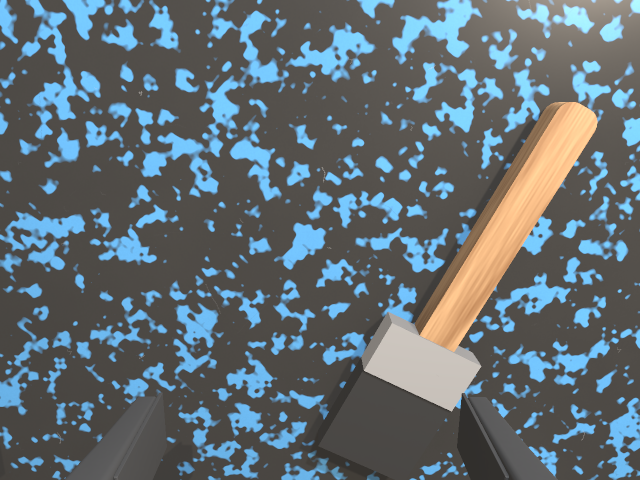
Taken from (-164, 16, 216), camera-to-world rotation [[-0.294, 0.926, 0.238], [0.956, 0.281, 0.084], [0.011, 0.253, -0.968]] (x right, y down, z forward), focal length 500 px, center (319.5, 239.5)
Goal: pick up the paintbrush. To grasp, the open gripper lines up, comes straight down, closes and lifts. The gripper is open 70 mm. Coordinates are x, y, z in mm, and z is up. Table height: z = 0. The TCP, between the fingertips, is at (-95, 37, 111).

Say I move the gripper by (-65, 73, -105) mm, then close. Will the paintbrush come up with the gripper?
Yes.

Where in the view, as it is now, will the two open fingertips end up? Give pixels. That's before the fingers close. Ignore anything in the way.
(440, 183) and (605, 184)
